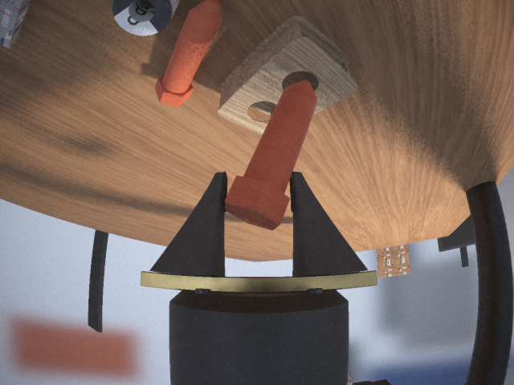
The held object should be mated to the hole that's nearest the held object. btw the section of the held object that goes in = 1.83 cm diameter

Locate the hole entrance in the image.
[300, 85]
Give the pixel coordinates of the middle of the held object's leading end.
[305, 84]
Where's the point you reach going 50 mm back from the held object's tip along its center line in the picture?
[274, 159]
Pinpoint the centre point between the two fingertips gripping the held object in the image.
[258, 174]
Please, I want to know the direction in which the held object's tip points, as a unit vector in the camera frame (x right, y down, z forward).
[0.37, -0.87, 0.33]
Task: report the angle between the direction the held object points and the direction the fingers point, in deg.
22°
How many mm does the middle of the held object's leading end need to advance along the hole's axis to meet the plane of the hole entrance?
9.2 mm
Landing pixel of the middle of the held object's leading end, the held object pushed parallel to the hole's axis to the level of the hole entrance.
[303, 73]
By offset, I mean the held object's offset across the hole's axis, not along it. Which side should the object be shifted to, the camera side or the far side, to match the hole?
The far side, 9.3 mm.
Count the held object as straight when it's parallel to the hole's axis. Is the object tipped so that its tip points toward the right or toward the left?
Its tip points toward the right.
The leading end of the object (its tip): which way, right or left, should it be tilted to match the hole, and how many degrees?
Left, 21°
